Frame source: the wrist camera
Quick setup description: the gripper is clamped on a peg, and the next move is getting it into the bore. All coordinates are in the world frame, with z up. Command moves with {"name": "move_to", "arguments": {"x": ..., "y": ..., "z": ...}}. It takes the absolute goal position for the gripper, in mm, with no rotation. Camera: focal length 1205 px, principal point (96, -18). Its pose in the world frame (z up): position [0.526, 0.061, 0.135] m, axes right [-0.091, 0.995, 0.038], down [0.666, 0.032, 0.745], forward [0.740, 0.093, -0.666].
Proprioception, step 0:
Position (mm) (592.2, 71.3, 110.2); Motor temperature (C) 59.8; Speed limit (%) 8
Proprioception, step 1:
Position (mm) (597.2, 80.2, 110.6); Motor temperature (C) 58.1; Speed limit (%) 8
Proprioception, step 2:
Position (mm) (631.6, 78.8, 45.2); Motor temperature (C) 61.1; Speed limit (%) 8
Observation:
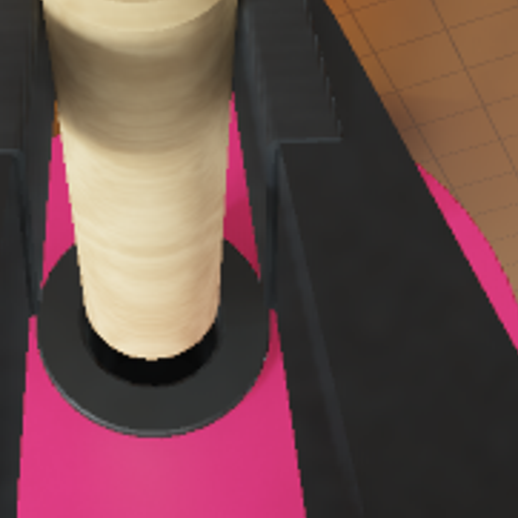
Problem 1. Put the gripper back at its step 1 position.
{"name": "move_to", "arguments": {"x": 597.2, "y": 80.2, "z": 110.6}}
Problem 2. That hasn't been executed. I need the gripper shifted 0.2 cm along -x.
{"name": "move_to", "arguments": {"x": 629.6, "y": 78.8, "z": 45.2}}
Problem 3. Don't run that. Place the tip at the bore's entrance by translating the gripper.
{"name": "move_to", "arguments": {"x": 637.6, "y": 79.7, "z": 45.2}}
